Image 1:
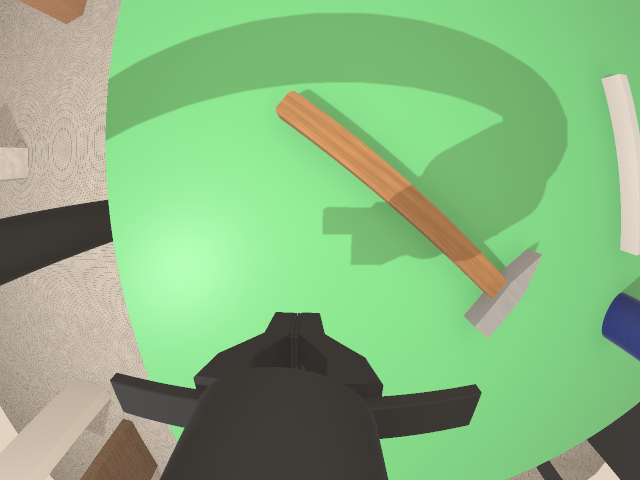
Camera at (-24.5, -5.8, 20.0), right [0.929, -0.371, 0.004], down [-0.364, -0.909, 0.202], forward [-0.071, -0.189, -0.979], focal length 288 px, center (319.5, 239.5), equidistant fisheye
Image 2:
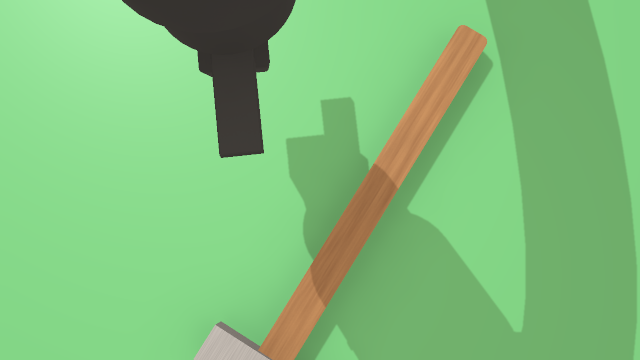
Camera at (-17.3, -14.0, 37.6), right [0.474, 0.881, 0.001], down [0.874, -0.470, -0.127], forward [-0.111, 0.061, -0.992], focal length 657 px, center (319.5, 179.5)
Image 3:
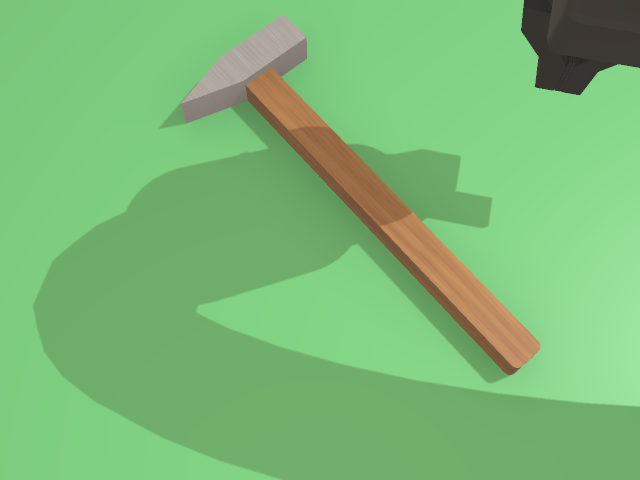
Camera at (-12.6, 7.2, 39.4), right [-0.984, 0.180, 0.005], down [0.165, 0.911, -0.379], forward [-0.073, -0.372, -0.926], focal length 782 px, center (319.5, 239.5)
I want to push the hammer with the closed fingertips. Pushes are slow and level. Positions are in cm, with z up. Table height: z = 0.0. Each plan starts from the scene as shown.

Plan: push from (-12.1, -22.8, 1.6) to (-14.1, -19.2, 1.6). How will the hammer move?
It slides along with almost no turn.

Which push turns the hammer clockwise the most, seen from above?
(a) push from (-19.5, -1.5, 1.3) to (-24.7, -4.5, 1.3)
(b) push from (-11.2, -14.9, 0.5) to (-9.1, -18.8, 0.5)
(b)
